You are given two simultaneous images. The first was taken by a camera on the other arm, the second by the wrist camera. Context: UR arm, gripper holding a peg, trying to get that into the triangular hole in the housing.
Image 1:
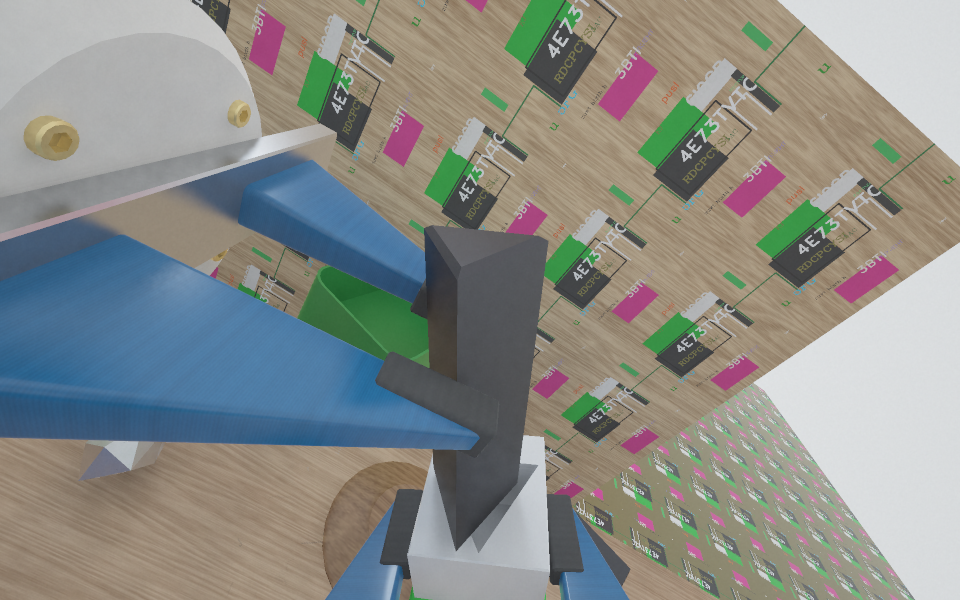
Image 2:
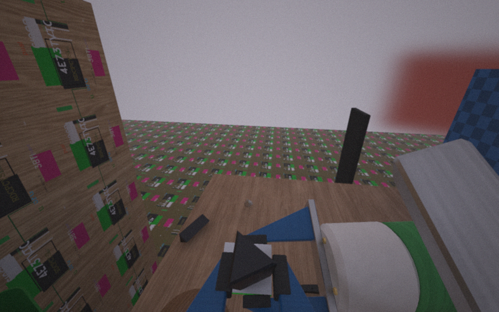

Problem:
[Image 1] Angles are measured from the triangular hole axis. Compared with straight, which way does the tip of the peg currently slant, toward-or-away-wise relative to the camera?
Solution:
Toward the camera
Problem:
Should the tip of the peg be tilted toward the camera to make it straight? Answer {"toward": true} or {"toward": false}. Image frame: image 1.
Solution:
{"toward": false}
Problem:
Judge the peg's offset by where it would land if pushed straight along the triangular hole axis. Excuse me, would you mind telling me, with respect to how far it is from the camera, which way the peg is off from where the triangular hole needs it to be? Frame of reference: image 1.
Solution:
Too near the camera
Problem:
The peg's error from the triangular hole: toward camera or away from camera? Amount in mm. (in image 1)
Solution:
Toward camera, 4 mm.
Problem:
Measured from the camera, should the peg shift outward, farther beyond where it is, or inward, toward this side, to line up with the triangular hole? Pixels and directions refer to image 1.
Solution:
Outward
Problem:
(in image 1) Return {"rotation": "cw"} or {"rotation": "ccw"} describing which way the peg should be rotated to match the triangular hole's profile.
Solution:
{"rotation": "ccw"}
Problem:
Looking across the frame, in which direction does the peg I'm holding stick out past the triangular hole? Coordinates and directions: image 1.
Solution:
To the left.
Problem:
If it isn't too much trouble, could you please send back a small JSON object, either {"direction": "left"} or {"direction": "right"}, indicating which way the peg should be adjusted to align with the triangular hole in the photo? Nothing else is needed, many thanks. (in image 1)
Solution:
{"direction": "right"}
